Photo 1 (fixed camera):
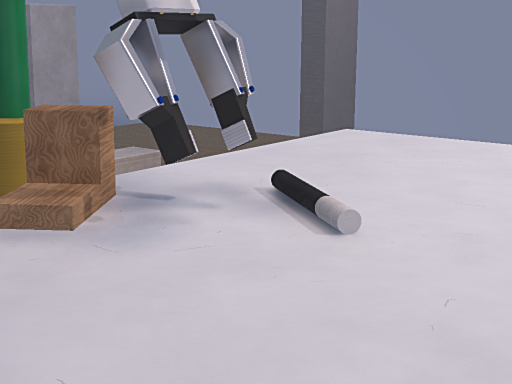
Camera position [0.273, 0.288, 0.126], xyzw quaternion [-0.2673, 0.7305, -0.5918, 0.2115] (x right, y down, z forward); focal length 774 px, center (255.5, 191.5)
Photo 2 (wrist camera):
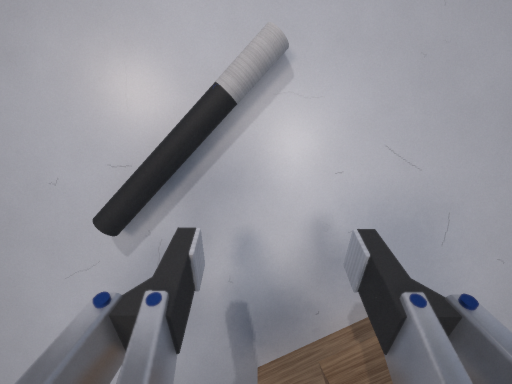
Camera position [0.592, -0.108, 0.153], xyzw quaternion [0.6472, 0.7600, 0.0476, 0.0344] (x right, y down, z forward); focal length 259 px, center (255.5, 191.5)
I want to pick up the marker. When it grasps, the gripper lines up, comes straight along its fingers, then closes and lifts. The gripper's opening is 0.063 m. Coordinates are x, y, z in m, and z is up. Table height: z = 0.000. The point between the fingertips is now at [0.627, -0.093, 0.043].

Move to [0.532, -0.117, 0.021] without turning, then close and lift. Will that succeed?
No

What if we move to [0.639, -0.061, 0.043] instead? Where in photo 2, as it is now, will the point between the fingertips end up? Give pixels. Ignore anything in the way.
[342, 283]

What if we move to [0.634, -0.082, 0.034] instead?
[293, 258]

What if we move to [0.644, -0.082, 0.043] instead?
[293, 286]

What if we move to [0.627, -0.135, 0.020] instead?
[192, 220]
